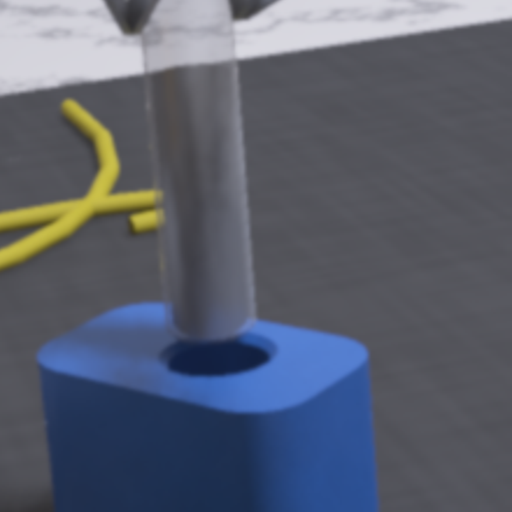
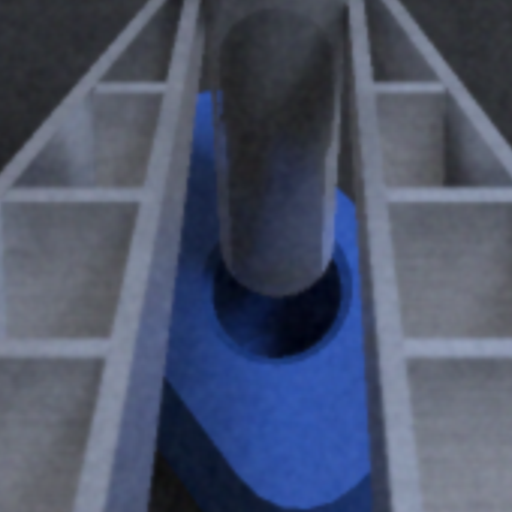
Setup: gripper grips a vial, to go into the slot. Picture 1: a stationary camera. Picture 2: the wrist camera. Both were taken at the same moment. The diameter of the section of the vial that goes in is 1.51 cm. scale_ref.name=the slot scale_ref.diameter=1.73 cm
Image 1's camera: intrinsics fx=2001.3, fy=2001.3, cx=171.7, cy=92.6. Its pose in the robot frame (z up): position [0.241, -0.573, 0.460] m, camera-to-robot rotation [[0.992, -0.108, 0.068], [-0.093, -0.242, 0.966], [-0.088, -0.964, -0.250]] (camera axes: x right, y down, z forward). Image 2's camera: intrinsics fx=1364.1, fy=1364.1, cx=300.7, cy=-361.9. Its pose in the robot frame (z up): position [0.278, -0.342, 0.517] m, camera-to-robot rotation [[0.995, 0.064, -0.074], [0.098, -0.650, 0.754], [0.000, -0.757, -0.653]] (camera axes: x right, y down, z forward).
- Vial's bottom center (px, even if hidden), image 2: (277, 242)
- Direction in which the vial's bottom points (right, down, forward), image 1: [0.08, 0.97, 0.25]
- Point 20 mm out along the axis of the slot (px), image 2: (275, 212)
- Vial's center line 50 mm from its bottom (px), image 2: (275, 28)
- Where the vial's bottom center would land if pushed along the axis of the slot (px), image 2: (277, 252)
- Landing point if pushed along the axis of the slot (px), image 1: (212, 344)
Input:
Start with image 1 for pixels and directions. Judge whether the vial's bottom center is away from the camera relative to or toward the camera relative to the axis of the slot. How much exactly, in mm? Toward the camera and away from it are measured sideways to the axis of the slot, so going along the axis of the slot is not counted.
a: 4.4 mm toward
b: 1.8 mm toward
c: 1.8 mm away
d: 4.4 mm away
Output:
d
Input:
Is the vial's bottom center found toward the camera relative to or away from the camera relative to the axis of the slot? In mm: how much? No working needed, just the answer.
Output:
Away, 4.4 mm
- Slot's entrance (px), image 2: (276, 285)
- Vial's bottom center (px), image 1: (211, 328)
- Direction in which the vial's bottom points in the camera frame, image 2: [-0.01, 0.76, 0.65]
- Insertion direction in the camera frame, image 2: [0.00, 0.76, 0.65]
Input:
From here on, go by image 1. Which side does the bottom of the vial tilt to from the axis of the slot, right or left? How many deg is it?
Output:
0°
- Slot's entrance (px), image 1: (218, 353)
